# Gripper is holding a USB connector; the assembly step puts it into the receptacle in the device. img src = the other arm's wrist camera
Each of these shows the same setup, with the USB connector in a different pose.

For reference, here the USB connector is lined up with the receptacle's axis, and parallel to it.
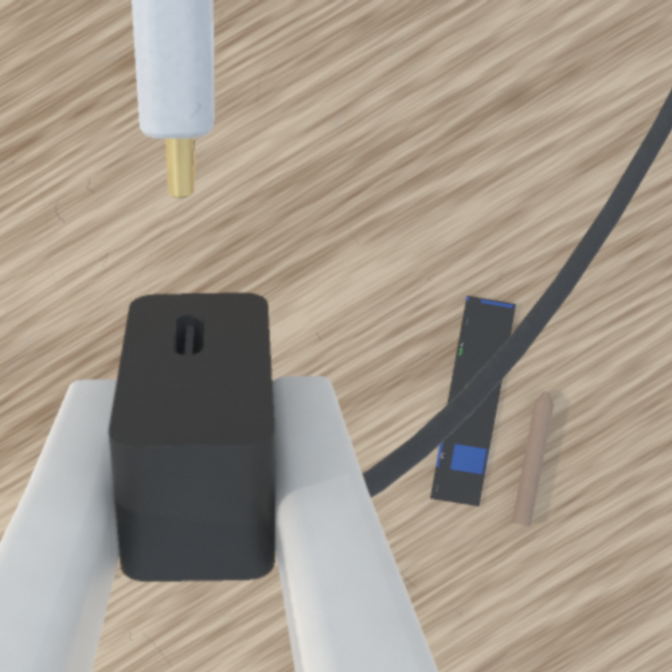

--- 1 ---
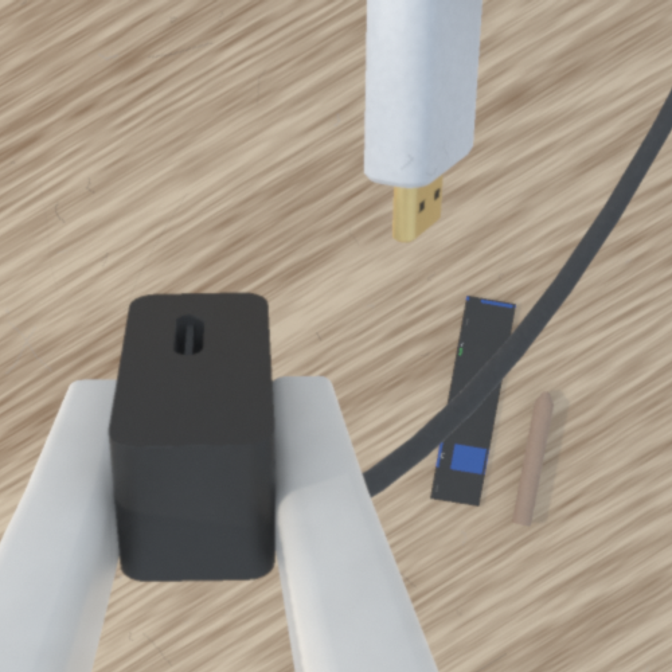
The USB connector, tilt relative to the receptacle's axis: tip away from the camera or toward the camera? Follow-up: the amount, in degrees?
Toward, 1°
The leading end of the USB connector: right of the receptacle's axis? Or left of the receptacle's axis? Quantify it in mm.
Right, 23.7 mm

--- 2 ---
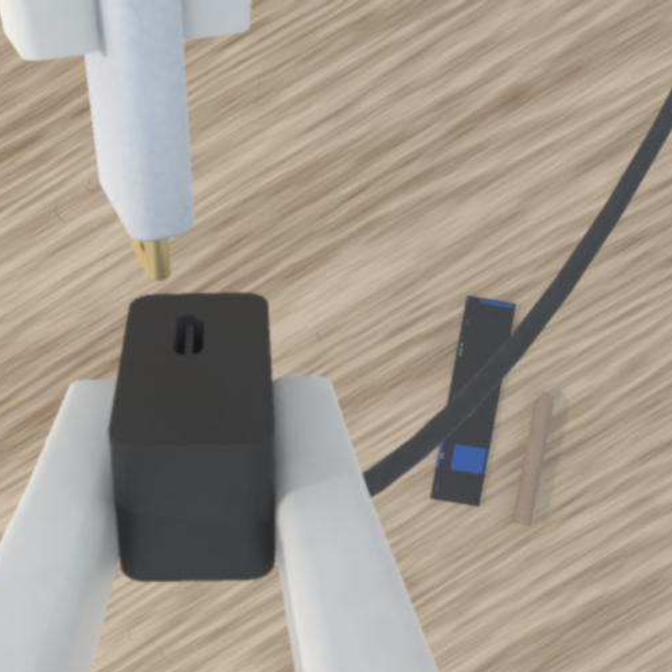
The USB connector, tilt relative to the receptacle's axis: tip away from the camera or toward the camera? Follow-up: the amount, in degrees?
Away, 10°
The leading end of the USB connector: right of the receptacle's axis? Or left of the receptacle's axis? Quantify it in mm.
Left, 3.6 mm

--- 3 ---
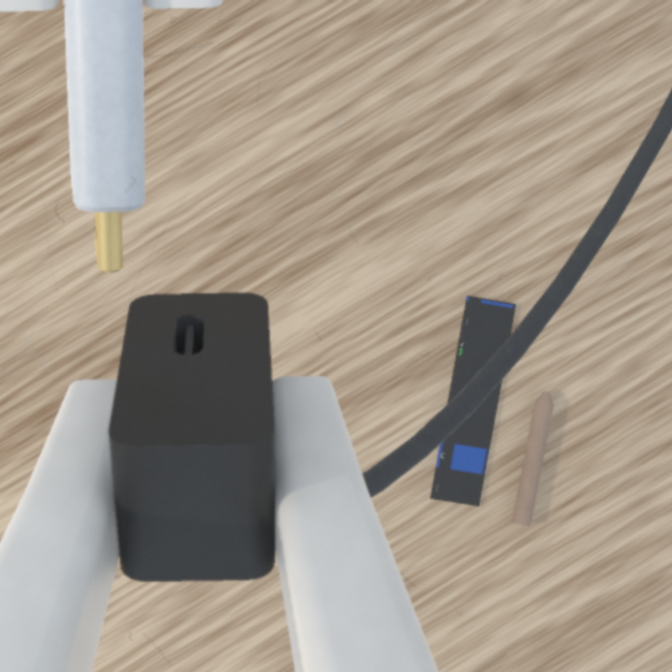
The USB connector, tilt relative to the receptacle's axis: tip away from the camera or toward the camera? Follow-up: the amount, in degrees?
Toward, 7°
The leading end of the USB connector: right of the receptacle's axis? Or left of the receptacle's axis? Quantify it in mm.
Left, 7.8 mm

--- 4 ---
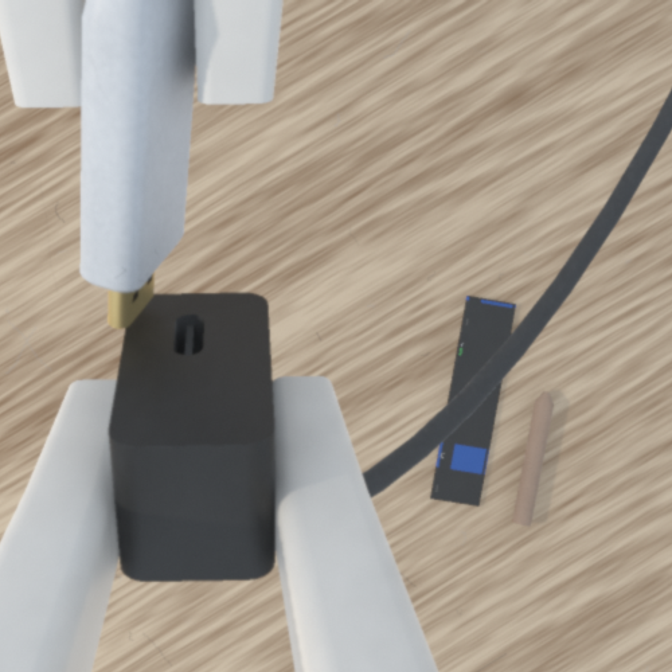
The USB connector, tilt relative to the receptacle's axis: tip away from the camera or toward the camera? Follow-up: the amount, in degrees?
Away, 9°
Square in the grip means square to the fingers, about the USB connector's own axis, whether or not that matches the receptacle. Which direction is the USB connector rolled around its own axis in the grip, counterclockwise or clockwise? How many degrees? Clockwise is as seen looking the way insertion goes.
Clockwise, 22°
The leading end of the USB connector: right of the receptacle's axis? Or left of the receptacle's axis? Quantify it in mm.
Left, 6.1 mm
